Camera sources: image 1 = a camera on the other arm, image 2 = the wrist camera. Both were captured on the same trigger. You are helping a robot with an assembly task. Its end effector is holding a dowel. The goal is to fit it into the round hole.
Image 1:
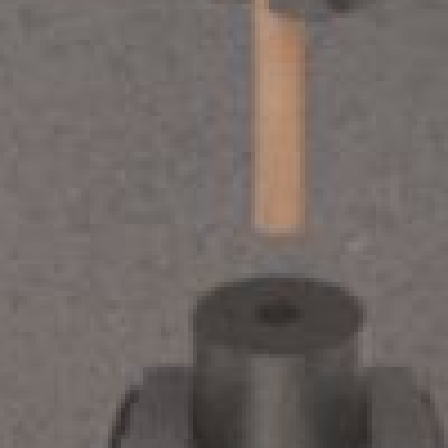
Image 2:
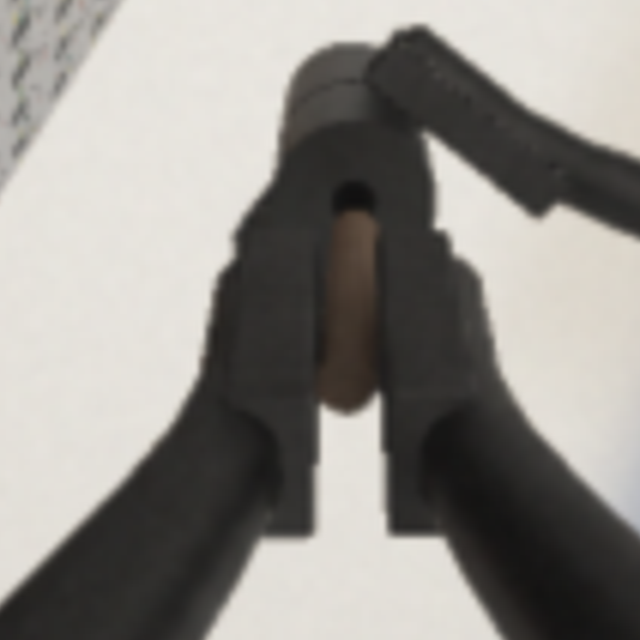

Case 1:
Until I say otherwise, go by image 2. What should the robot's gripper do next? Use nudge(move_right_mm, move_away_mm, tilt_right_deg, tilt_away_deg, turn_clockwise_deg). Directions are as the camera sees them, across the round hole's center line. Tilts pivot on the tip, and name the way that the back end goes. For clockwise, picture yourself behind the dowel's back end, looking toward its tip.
nudge(0.0, 0.1, 2, 2, 0)
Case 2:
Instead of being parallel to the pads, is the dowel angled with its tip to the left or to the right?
Right
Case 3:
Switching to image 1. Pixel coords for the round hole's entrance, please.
x=278, y=313
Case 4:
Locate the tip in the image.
x=278, y=224
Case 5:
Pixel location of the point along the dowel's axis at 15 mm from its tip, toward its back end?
x=278, y=82
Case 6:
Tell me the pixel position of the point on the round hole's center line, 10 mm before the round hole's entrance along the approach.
x=278, y=227
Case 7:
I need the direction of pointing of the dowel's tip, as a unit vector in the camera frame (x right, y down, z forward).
[0.00, 0.93, 0.36]
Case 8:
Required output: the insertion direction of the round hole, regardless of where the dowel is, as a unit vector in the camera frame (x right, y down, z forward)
[0.01, 0.92, 0.39]
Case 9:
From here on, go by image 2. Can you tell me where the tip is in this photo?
x=354, y=232
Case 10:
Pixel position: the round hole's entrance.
x=354, y=202
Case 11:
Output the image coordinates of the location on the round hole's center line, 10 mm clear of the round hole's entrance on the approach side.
x=355, y=232
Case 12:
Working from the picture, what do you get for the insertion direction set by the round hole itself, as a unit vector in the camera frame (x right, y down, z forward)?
[0.01, -0.19, 0.98]
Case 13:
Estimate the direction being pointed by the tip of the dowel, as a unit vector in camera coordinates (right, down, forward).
[0.04, -0.16, 0.99]
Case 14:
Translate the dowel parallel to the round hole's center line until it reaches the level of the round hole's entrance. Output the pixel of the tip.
x=353, y=201
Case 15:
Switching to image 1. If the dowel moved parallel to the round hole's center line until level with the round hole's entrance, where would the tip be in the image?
x=278, y=313
